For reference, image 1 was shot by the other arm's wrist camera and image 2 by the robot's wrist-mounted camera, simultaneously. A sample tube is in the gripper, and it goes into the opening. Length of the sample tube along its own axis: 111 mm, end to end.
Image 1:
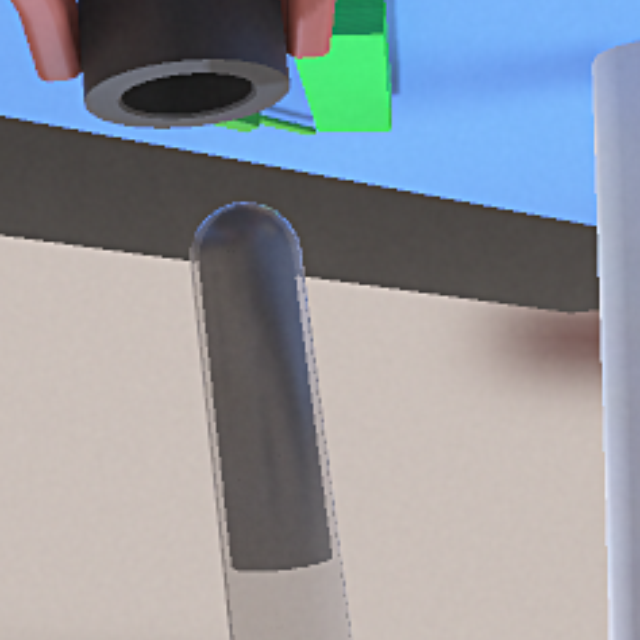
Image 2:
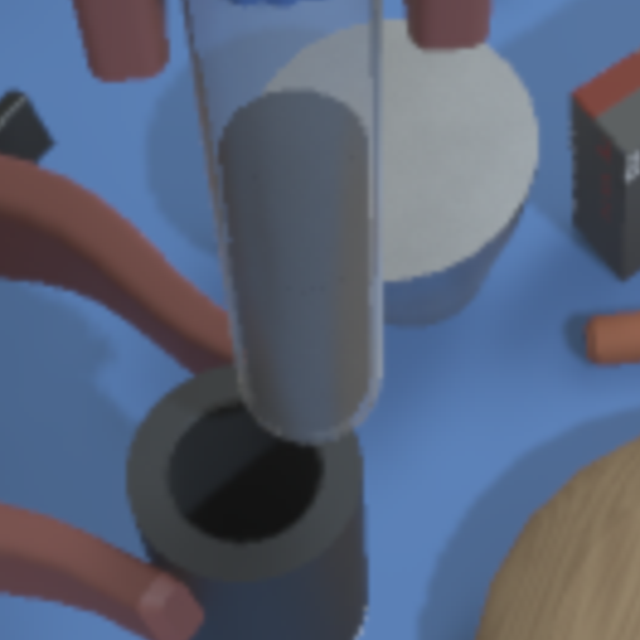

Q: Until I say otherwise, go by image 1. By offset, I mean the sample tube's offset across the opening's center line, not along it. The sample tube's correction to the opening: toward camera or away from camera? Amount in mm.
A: Toward camera, 9 mm.

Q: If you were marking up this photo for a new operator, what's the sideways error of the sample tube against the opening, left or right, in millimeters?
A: Right, 7 mm
